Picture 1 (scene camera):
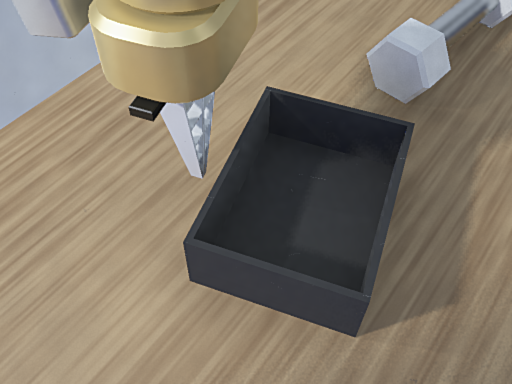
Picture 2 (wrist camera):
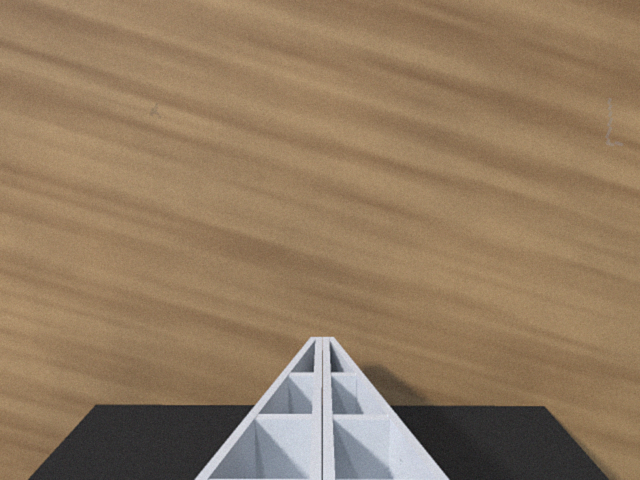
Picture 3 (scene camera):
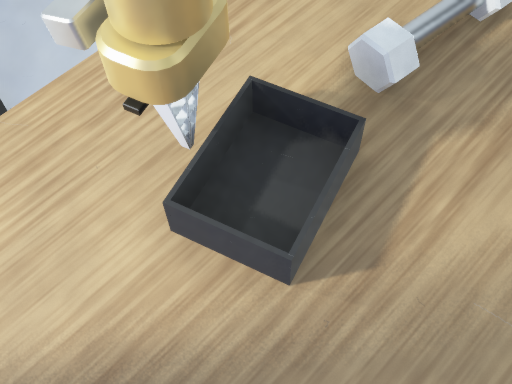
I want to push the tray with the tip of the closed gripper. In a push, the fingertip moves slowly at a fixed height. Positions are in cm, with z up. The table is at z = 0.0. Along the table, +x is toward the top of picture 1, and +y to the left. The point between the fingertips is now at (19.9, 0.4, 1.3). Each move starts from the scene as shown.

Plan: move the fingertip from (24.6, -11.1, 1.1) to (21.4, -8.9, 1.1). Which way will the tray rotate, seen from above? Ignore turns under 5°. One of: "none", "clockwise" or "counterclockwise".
none

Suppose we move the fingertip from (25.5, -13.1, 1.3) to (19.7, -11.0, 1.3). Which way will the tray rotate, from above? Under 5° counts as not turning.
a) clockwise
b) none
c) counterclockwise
a

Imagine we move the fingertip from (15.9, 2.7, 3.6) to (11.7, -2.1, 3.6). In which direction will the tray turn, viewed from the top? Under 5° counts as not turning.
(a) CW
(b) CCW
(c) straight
b

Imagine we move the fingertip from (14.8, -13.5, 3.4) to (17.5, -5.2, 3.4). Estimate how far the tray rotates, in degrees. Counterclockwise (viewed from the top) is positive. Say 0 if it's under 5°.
0

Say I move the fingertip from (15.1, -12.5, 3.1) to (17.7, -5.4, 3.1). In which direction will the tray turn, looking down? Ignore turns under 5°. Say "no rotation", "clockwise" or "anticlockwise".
no rotation

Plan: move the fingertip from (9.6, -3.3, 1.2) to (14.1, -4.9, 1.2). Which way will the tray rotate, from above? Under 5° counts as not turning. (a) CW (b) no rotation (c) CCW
b

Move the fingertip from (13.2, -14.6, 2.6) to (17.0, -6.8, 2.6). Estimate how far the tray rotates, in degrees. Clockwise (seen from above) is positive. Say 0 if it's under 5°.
0

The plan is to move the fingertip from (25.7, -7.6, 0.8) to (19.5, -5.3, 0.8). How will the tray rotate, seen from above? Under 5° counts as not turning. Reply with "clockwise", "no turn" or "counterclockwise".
counterclockwise

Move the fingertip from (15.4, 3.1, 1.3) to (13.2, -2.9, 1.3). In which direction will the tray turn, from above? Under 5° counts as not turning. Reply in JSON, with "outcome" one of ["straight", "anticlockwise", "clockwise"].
{"outcome": "anticlockwise"}

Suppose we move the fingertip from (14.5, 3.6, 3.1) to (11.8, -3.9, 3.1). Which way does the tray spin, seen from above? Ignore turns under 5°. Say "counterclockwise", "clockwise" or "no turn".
counterclockwise
